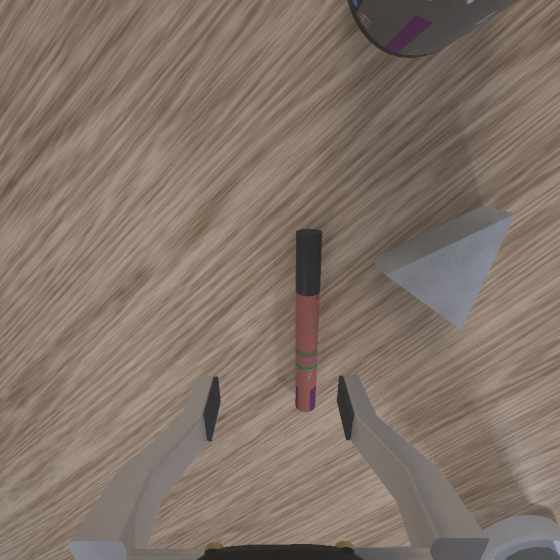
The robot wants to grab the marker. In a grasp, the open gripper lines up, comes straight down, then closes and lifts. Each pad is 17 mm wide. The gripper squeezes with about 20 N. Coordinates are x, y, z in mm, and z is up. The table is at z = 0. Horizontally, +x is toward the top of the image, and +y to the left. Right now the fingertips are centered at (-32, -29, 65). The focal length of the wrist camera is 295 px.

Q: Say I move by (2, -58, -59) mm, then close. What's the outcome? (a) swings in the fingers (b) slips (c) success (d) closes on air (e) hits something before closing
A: e
